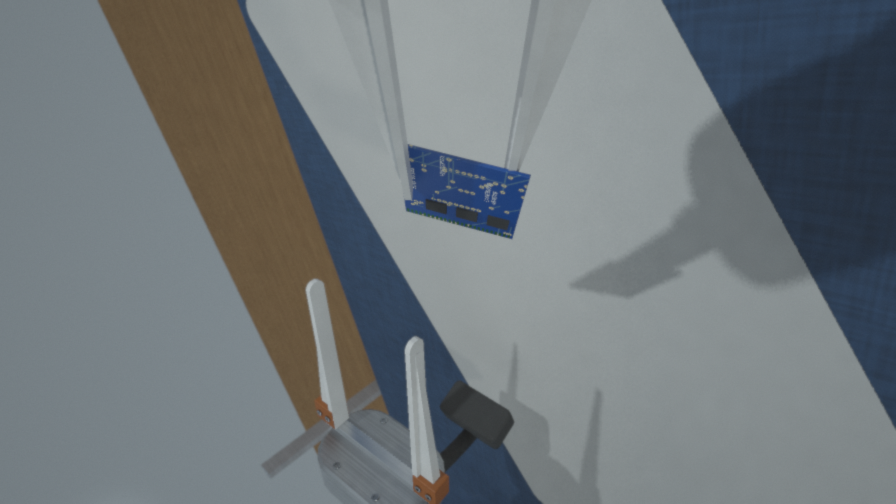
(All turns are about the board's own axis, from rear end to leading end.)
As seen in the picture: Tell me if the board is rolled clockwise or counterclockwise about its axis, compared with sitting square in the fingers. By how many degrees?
Clockwise, 15°

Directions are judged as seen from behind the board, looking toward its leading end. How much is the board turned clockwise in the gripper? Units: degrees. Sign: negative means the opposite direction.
15

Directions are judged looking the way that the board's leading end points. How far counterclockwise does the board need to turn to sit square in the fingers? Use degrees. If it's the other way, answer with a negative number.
15
